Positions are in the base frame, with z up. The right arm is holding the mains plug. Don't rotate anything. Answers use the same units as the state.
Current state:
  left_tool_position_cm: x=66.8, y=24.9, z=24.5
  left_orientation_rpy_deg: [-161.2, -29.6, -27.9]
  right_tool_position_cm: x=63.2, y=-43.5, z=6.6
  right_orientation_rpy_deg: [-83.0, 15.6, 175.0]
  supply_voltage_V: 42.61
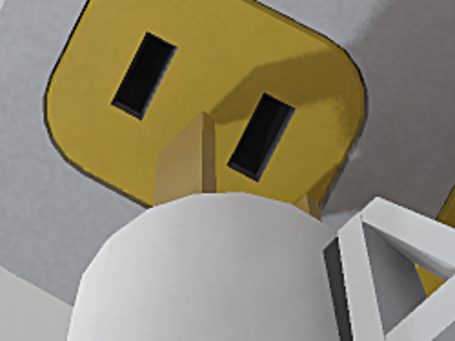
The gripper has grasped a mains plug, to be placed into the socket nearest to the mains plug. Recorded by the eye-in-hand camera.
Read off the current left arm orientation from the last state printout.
[-161.2, -29.6, -27.9]
